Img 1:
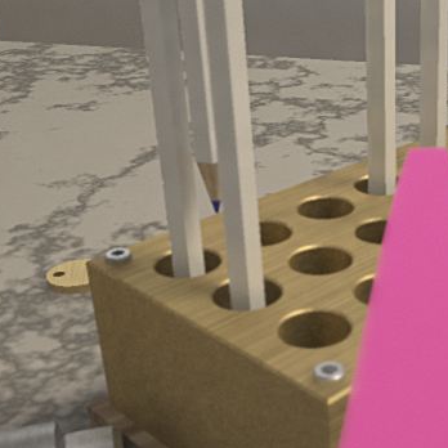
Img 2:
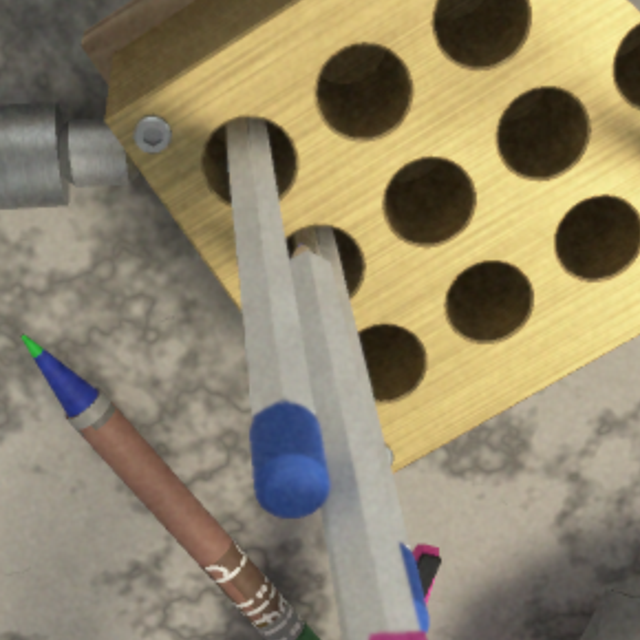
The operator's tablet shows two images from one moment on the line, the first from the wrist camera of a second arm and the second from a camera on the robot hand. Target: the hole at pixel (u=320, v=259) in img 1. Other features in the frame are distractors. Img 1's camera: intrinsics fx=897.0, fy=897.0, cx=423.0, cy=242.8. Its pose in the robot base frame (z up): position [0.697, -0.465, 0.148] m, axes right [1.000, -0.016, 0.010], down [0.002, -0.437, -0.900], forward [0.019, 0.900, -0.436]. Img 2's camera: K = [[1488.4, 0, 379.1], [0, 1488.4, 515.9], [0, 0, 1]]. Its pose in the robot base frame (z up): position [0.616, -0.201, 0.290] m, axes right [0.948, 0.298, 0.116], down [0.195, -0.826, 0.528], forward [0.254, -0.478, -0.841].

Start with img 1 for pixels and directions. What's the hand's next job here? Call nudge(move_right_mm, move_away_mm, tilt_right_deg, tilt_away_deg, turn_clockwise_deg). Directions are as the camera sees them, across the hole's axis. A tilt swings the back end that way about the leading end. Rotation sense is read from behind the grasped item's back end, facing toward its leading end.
nudge(22.5, 3.6, 0, -1, 0)
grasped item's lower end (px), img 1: (217,212)
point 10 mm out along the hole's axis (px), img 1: (318,220)
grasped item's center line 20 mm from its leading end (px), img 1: (208,125)
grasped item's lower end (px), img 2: (301,245)
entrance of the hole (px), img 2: (429,202)
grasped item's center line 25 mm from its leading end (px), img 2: (313,306)
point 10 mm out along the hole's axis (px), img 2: (438,224)
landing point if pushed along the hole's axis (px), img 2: (294,211)
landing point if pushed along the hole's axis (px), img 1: (223,273)
